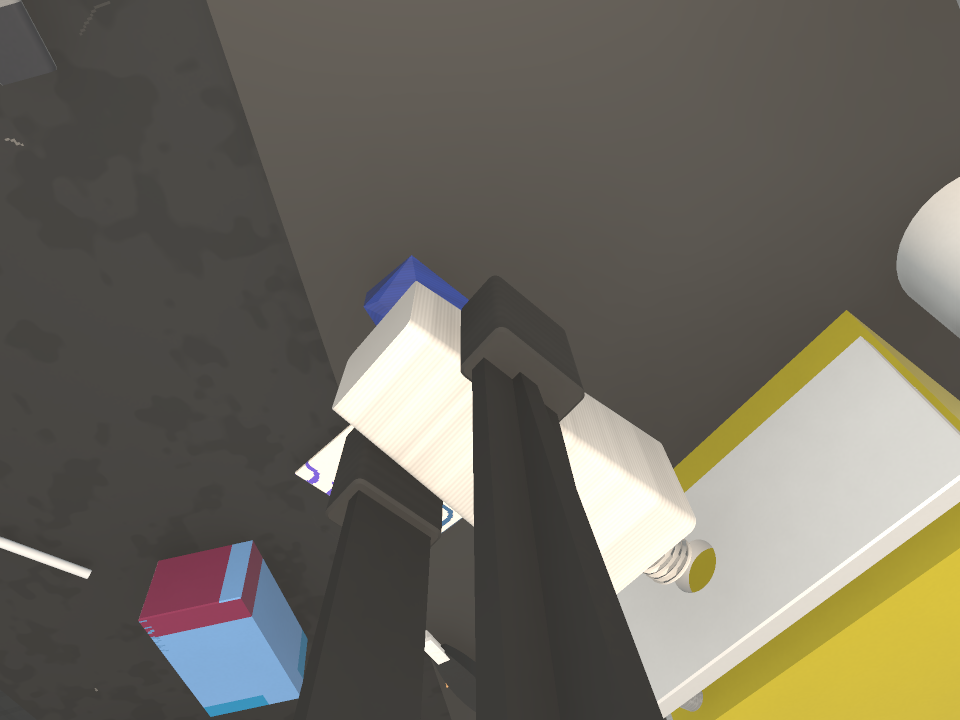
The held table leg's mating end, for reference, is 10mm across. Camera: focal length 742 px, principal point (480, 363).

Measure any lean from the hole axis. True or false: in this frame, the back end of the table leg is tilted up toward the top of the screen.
True
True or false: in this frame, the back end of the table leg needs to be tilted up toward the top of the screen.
False
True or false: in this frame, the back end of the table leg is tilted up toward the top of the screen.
True
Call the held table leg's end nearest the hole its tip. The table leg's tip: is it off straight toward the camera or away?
Toward, by 5.4°.
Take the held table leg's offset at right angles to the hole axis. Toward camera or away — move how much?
1.8 mm away from the camera.
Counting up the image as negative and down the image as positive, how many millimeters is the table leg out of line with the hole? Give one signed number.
+1.1 mm
